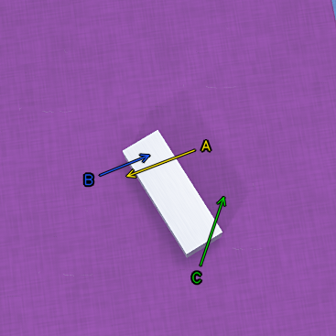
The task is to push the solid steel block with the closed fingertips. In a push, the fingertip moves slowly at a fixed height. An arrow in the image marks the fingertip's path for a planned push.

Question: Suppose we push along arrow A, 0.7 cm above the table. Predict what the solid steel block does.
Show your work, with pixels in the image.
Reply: The push goes from [194, 150] to [127, 176].
In the image, it goes mostly left.
The center of mass is at [172, 194].
The push's line passes above the center of mass.
Pushing left, above the center of mass, turns it counterclockwise.
Answer: It slides, and turns counterclockwise by about 45° (seen from above).
